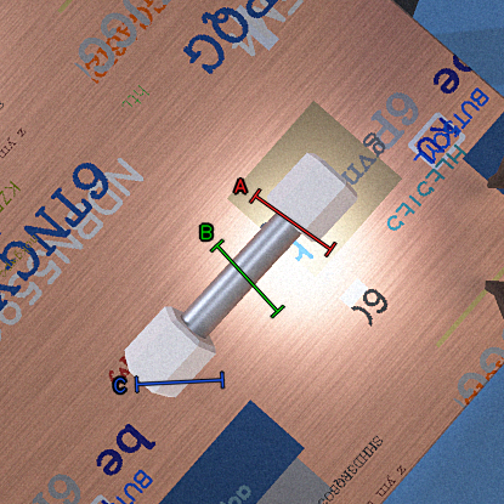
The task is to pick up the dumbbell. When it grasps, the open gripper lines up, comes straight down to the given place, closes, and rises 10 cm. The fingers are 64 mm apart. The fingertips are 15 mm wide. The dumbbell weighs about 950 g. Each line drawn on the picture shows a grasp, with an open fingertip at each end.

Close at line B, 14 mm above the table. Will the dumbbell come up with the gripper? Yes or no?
Yes
